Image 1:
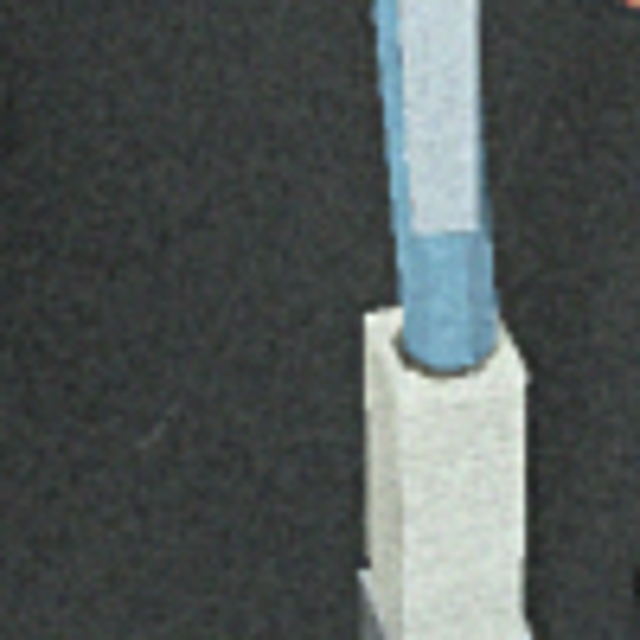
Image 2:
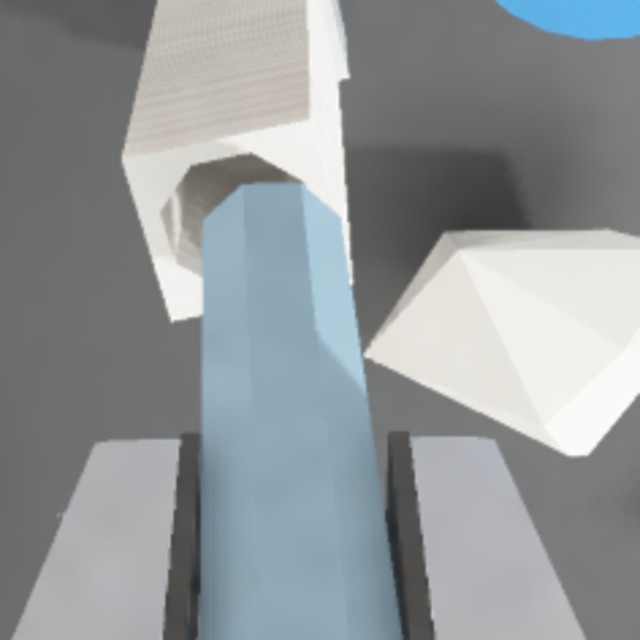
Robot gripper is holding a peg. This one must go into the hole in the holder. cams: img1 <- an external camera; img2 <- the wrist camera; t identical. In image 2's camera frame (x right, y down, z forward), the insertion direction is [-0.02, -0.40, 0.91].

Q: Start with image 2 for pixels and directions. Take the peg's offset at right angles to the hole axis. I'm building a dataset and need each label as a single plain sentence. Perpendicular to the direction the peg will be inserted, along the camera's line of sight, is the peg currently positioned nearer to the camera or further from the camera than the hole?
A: It is positioned nearer to the camera.
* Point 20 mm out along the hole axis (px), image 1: (444, 240)
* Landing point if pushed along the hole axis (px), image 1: (450, 359)
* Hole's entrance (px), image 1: (444, 344)
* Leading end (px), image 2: (272, 242)
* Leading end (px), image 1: (450, 334)
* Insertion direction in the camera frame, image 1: [0.02, 0.75, 0.67]
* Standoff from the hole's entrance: 5.0 mm
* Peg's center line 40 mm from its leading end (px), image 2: (292, 540)
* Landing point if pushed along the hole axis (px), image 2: (272, 217)

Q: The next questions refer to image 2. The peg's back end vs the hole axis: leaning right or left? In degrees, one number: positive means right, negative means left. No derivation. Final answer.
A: 3

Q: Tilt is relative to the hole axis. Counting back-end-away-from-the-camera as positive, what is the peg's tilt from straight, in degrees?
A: 3 degrees

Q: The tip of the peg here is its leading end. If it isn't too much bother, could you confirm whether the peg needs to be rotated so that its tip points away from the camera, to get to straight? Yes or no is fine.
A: Yes

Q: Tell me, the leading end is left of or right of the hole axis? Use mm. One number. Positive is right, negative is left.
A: 3.3

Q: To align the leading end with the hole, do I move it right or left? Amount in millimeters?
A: Left, 3.3 mm
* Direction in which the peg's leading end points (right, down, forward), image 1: [0.08, 0.71, 0.70]
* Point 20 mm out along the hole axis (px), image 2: (232, 333)
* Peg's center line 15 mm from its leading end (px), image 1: (444, 259)
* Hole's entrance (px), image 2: (239, 223)
